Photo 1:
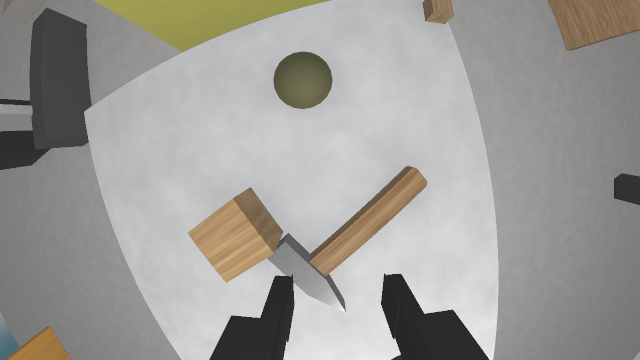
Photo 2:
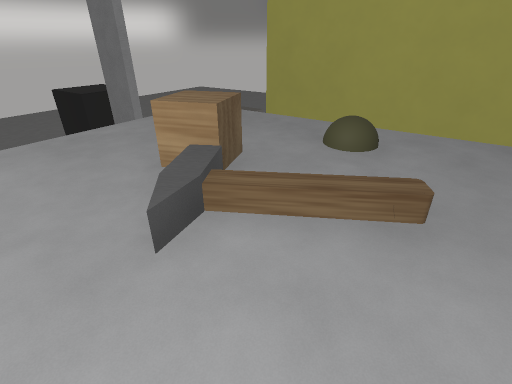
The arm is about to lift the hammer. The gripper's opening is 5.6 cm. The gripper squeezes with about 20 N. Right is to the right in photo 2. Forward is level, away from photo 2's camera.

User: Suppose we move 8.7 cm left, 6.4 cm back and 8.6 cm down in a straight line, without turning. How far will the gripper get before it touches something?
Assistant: All the way
